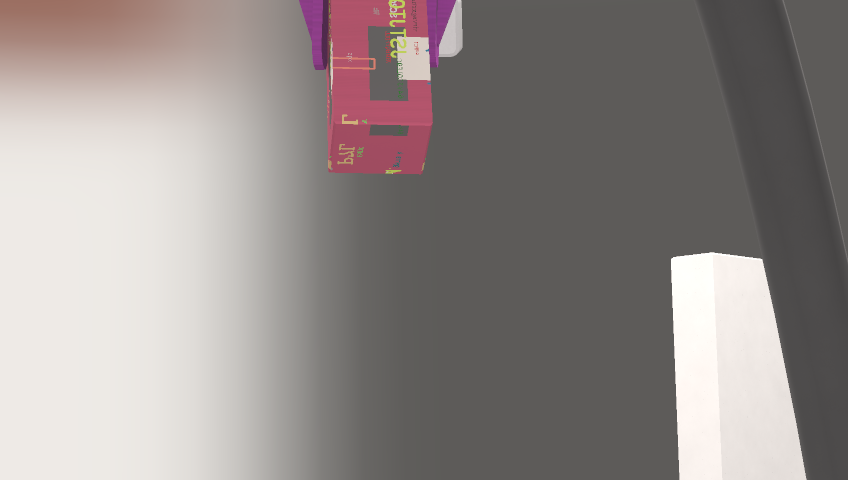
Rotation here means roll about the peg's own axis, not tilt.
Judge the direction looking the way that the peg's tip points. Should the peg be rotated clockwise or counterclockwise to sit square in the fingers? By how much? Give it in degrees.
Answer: 11.1° clockwise
